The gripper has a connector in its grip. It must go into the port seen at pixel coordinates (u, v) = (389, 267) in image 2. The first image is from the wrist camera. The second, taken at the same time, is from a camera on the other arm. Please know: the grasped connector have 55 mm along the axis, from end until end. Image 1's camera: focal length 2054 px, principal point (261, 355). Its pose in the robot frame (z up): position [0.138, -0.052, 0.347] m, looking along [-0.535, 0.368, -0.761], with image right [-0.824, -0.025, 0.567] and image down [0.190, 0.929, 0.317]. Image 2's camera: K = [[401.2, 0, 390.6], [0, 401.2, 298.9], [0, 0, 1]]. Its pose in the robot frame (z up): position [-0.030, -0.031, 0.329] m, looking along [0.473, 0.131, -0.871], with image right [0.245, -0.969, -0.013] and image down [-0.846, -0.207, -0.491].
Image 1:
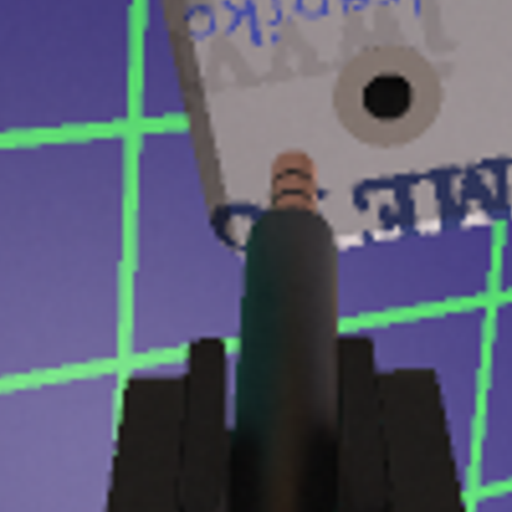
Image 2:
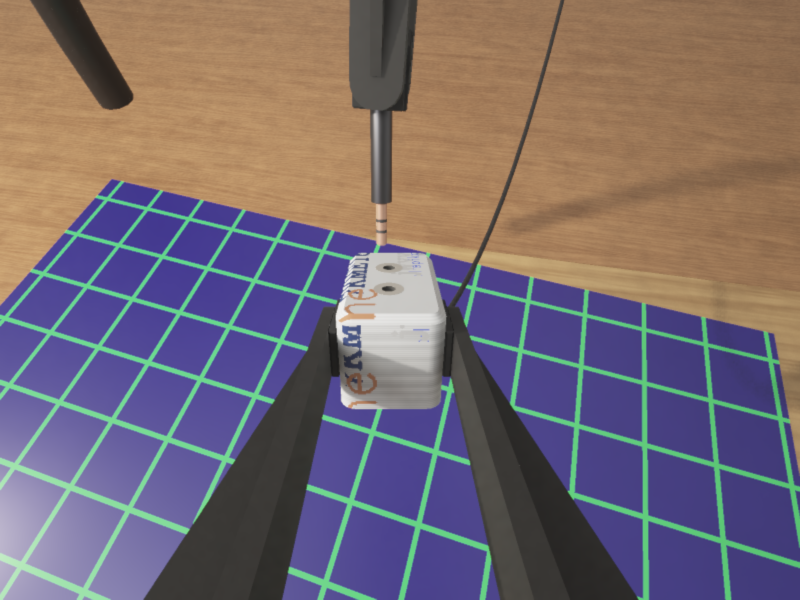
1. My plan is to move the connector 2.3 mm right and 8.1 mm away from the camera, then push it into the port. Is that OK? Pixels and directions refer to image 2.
Not yet. That move goes the wrong way. Move the connector 2.3 mm right and 8.1 mm towards the camera. Then slide it straight in.
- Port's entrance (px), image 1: (387, 96)
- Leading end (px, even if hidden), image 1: (294, 168)
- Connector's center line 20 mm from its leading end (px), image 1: (290, 285)
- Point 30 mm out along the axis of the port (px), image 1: (413, 266)
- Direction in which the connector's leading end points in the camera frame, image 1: [0.03, -0.49, 0.87]
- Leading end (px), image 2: (381, 244)
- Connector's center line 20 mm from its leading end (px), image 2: (381, 182)
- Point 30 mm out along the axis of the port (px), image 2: (388, 169)
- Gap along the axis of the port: 5.1 mm
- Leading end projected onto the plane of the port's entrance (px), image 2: (381, 259)
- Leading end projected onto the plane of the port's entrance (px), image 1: (293, 142)
